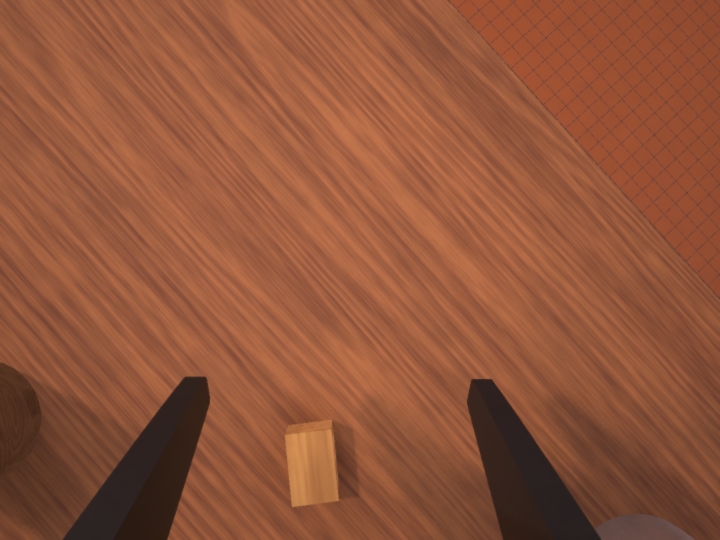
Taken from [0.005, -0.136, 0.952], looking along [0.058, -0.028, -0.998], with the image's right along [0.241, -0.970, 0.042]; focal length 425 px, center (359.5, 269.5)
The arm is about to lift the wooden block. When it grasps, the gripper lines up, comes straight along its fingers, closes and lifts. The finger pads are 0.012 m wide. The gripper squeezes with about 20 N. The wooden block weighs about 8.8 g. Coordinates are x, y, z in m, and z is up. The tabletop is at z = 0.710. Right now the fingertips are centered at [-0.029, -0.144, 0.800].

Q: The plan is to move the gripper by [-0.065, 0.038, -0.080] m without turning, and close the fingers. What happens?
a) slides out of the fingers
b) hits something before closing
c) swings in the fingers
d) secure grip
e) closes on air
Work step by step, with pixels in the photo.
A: Open fingertips: [153, 458] and [329, 458]
Their height above the table: 0.010 m
Way in: a finger hits the wooden block at [336, 479].
Answer: b
